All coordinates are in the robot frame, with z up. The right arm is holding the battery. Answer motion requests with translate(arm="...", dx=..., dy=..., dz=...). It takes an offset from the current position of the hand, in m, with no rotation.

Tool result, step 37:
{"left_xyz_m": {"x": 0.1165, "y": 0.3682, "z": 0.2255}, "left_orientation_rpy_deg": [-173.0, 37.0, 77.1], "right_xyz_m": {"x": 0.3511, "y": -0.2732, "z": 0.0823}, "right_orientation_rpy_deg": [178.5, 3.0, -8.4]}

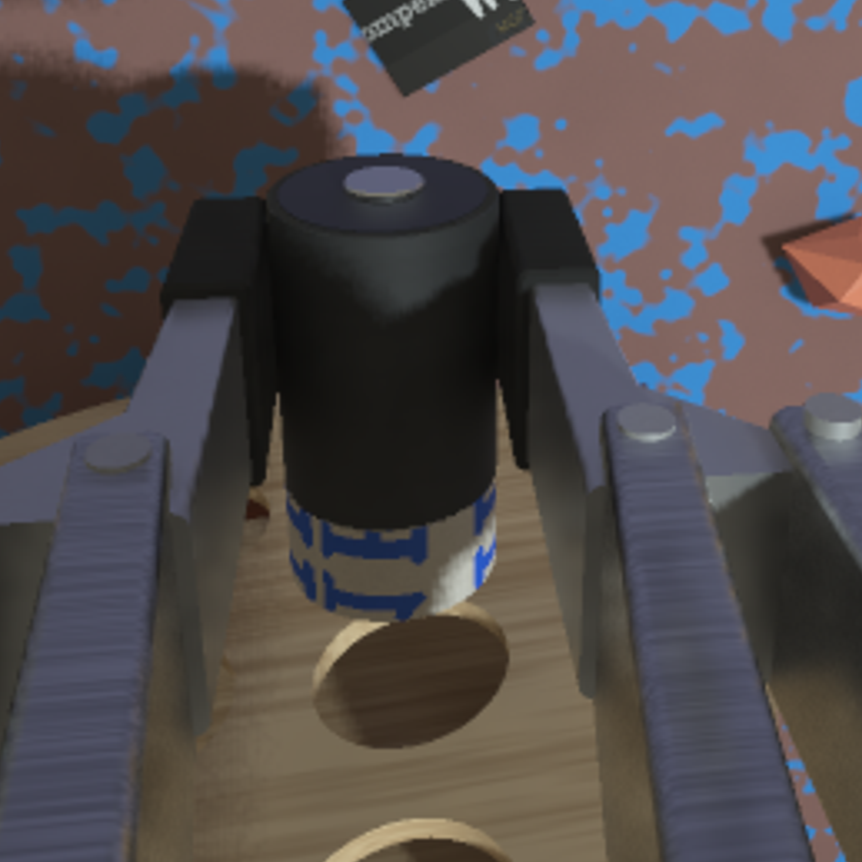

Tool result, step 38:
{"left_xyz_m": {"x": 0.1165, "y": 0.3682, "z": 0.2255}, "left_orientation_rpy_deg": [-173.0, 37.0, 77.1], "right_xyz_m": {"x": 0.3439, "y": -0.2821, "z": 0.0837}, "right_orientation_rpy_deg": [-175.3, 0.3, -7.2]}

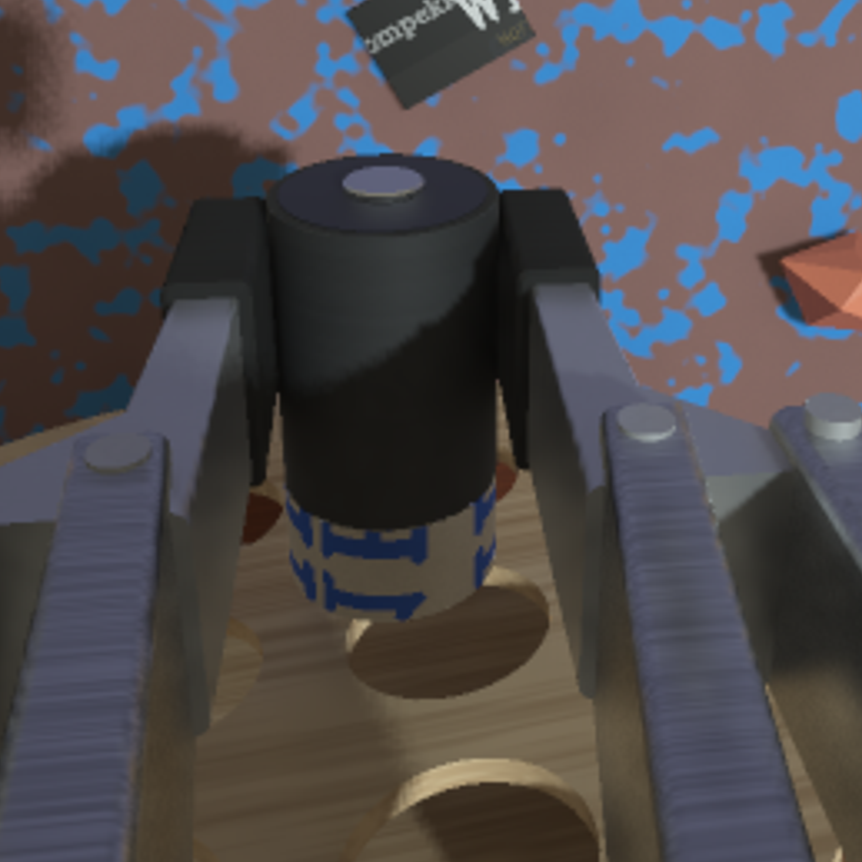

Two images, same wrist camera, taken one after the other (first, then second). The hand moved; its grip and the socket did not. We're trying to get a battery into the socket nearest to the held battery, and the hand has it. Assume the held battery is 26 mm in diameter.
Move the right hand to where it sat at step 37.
translate(arm="right", dx=0.0072, dy=0.0089, dz=-0.0014)
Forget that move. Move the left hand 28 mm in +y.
translate(arm="left", dx=0.0000, dy=0.0280, dz=0.0000)
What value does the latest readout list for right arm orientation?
[-175.3, 0.3, -7.2]
